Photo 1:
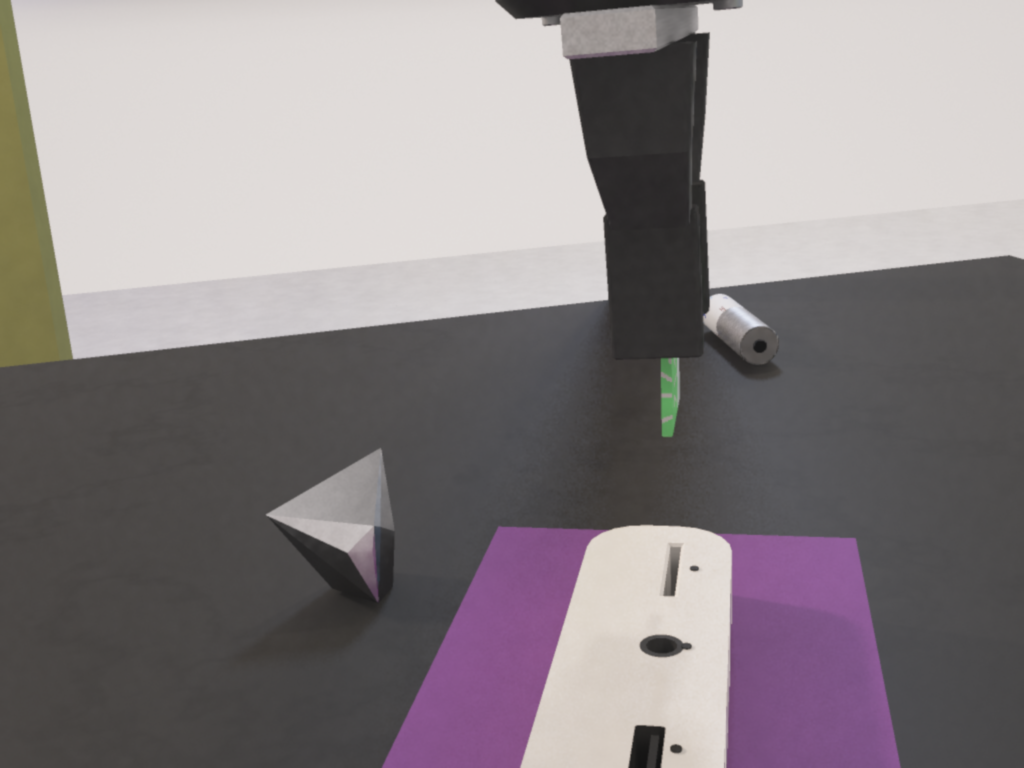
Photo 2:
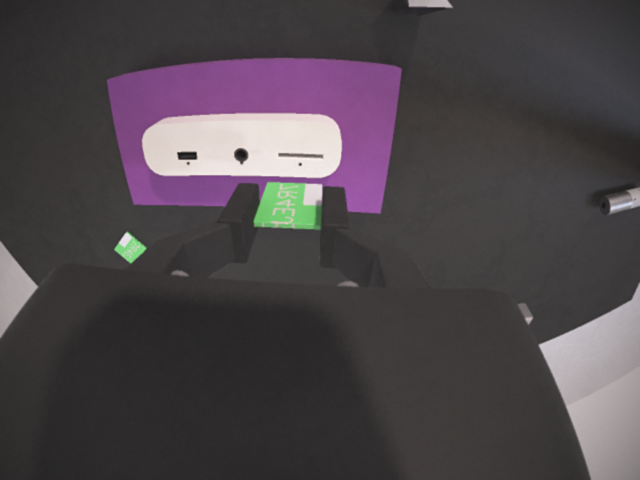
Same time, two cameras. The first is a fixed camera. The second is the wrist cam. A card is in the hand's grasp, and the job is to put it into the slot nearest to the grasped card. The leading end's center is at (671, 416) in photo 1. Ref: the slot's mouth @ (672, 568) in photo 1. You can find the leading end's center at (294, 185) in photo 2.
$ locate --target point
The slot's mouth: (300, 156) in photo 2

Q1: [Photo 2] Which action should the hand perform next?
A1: It's lined up and straight, so slide it straight in.
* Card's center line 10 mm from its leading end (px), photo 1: (670, 371)
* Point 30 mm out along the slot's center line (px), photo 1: (670, 439)
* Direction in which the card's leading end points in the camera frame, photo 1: [0.05, 0.95, 0.30]
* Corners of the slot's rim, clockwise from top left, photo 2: (277, 153), (323, 155), (322, 159), (278, 157)
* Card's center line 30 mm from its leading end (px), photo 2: (287, 222)
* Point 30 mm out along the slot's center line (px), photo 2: (295, 179)
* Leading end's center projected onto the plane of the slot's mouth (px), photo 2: (300, 156)
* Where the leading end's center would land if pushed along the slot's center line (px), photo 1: (673, 568)
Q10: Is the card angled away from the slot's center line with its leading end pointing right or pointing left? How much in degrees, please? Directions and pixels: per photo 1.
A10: 0 deg
